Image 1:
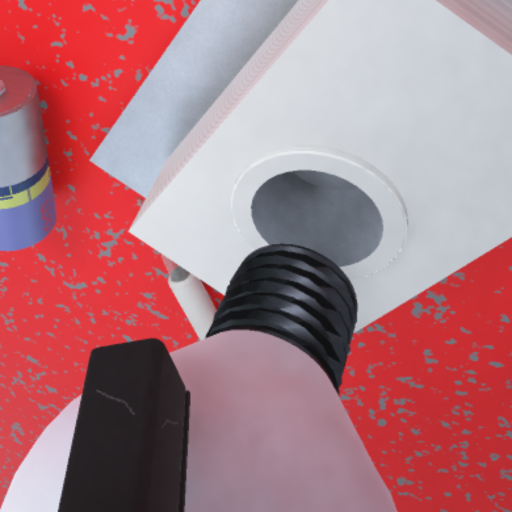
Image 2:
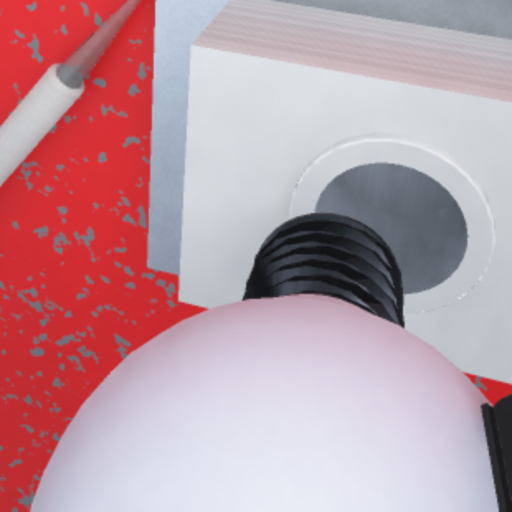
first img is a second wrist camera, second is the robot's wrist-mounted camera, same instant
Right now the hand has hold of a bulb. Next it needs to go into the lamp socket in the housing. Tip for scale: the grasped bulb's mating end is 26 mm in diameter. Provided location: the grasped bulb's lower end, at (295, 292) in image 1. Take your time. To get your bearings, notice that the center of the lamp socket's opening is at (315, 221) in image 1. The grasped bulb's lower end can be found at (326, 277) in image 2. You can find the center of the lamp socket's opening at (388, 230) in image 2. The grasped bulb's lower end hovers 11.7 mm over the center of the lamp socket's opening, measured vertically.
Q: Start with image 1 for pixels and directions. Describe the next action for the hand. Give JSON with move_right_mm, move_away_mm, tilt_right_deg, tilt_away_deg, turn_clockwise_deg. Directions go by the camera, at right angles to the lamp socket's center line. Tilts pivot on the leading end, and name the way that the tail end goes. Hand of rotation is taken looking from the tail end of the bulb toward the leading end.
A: {"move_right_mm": 0.4, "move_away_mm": -9.6, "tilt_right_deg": 3, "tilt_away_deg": 8, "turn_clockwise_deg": 0}
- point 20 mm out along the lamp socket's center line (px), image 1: (297, 294)
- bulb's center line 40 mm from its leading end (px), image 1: (238, 455)
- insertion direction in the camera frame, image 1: [0.33, -0.57, 0.75]
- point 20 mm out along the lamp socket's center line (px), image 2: (374, 302)
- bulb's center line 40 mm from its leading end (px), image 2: (305, 446)
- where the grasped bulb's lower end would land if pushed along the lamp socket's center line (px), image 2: (338, 238)
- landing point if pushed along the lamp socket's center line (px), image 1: (305, 251)
